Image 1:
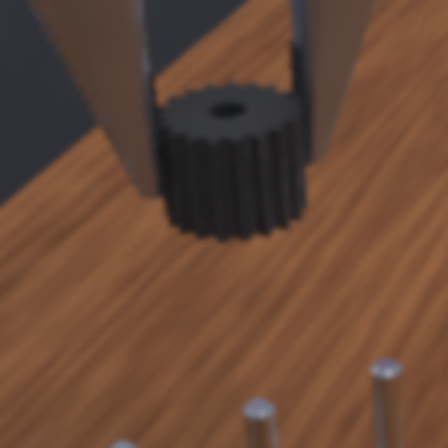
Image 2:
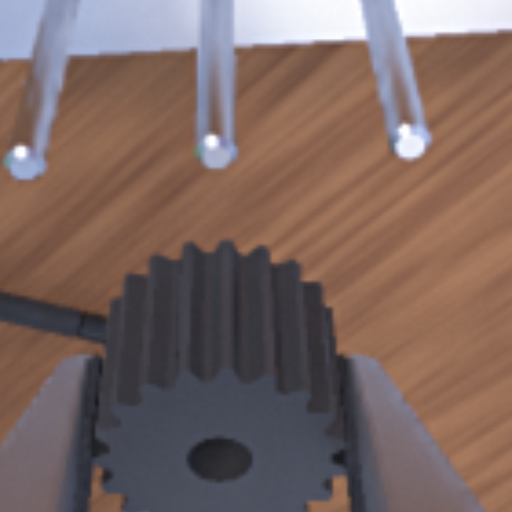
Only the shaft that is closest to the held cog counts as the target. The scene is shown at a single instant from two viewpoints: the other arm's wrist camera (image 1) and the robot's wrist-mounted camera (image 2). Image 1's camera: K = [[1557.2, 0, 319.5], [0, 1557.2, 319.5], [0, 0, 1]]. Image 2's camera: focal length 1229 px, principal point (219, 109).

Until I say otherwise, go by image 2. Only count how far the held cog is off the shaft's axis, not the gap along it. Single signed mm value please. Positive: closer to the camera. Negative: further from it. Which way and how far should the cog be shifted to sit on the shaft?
-4.9
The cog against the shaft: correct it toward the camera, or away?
away
